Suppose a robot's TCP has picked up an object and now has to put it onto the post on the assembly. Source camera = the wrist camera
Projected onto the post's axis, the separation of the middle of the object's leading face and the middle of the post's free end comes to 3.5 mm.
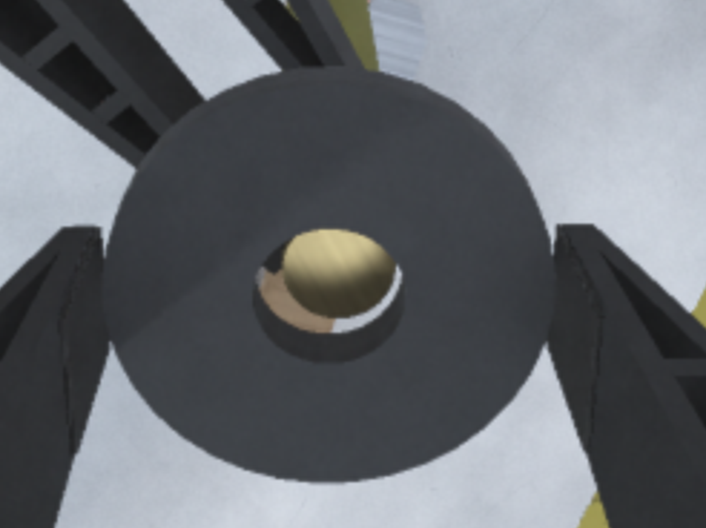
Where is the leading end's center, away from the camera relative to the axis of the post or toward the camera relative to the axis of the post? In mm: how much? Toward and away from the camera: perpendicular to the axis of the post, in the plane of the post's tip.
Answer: 2.0 mm toward
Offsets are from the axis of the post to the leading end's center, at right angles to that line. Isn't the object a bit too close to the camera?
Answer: Yes
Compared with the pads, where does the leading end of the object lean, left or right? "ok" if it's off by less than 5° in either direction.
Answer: ok
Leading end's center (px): (328, 270)
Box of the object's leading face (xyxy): [113, 66, 544, 448]
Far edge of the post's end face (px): (340, 318)
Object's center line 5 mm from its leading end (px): (329, 294)
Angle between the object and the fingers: 0°
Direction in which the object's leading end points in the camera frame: [-0.01, -0.34, 0.94]
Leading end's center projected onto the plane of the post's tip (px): (328, 253)
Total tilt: 0°
